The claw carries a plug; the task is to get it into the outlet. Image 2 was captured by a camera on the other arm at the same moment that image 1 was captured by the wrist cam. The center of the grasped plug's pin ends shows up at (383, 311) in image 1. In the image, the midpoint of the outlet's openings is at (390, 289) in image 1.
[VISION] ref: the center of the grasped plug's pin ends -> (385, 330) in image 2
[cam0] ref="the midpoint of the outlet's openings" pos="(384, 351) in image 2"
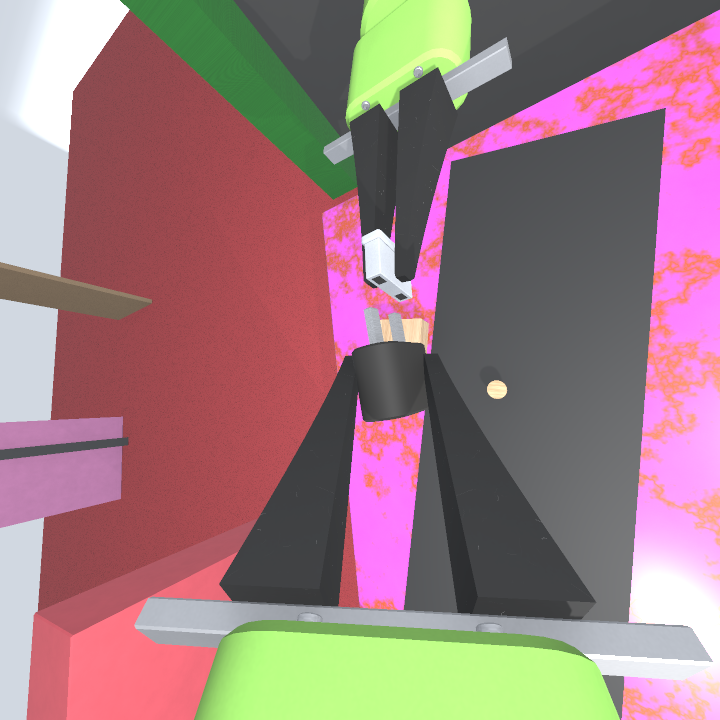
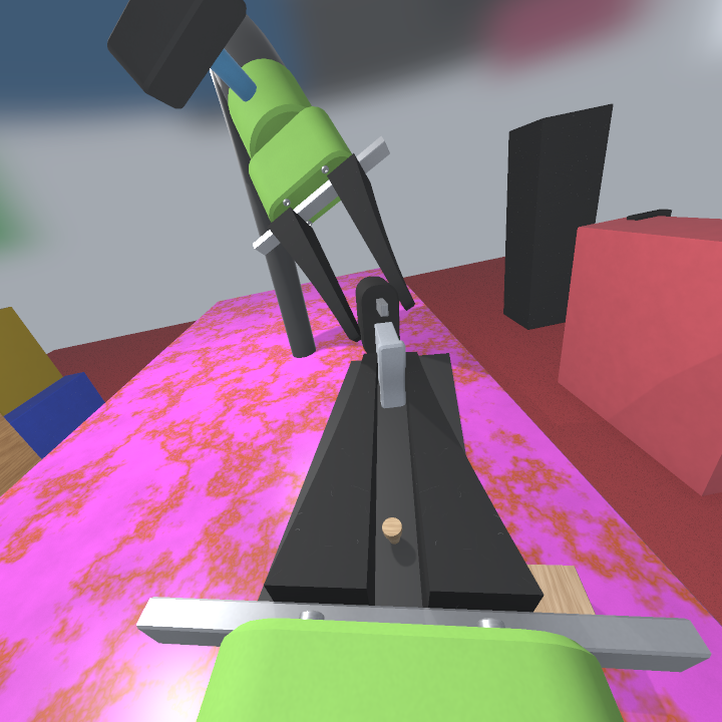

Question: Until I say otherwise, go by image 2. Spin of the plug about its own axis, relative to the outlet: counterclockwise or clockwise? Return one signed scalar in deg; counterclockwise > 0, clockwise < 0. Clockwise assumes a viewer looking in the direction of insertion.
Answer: 2

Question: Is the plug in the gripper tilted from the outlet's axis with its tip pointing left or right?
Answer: right

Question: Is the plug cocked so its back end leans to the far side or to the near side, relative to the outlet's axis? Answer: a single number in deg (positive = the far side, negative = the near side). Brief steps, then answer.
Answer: Tip at (385, 330)
50 mm back along its center line: (373, 310)
If it were straight, that would be at (373, 294)
The difference has a component of 14.1 px to the far side
At about 1.35 px/mm, that's 14.1 / 1.35 = 10.4 mm
Its back end leans asin(10.4 / 50) = 12° that way, so its tip points to the near side
=> 12

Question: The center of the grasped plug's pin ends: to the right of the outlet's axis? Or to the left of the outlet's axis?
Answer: right

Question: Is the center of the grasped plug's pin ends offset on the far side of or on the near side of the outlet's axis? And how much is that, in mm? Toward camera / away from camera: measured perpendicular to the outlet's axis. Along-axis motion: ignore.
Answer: near side, 3.4 mm

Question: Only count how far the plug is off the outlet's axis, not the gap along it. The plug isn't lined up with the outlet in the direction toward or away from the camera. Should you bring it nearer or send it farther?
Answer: Farther

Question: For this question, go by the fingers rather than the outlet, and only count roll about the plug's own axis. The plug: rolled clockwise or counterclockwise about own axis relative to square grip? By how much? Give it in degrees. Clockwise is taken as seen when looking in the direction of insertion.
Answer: counterclockwise, 31°
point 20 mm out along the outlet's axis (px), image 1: (393, 325)
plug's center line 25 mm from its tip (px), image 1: (392, 360)
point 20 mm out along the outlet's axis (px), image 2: (378, 332)
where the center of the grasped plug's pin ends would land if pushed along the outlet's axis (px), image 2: (389, 343)
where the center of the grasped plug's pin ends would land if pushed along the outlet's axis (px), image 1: (381, 287)

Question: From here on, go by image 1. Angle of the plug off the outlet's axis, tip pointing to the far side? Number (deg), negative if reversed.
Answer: -11

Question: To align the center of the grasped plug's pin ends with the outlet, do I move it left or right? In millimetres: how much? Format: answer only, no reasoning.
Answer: right, 4.5 mm

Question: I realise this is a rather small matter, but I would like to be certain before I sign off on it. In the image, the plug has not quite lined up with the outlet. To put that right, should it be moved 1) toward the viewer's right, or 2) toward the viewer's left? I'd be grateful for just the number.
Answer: 1
